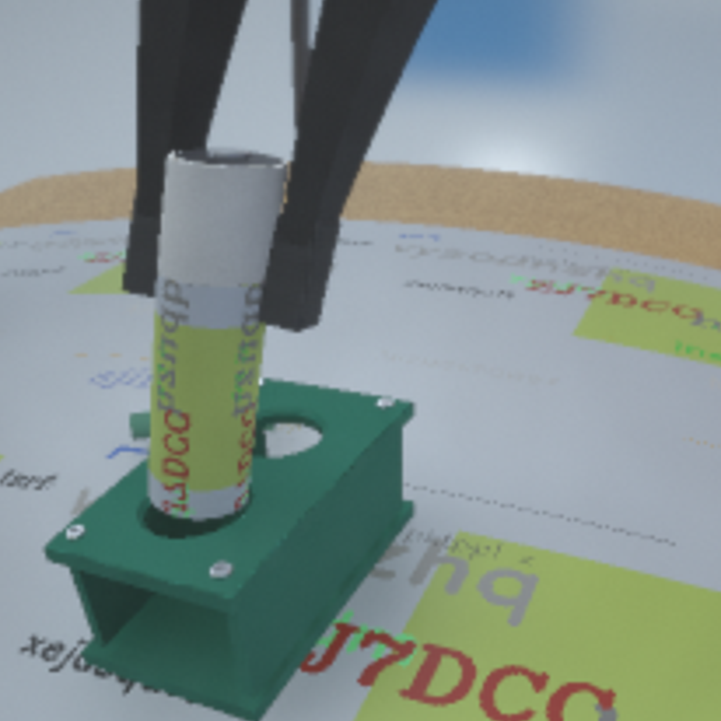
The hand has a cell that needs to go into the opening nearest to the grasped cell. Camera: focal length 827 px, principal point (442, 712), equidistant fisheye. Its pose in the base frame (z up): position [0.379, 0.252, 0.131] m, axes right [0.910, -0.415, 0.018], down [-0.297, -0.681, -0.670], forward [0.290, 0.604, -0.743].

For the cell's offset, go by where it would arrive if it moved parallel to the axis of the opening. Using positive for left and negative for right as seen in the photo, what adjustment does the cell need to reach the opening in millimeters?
+1.3 mm
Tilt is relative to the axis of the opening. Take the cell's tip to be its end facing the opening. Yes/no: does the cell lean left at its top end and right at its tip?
no
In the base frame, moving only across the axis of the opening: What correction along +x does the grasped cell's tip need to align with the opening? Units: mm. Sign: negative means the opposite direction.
-1.0
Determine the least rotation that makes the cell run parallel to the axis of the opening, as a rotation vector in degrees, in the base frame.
[-2, -11, 0]
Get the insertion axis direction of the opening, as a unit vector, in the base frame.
[0.00, 0.00, -1.00]
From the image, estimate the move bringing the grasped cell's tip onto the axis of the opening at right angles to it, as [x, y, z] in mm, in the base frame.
[-1.0, 2.7, 0.0]
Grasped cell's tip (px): (198, 493)
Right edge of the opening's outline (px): (246, 492)
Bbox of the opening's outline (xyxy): [142, 475, 246, 534]
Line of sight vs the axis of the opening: 58°
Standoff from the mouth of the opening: 3.7 mm
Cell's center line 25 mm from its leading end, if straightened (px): (179, 387)
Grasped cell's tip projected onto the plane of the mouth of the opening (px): (201, 508)
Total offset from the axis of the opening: 2.9 mm
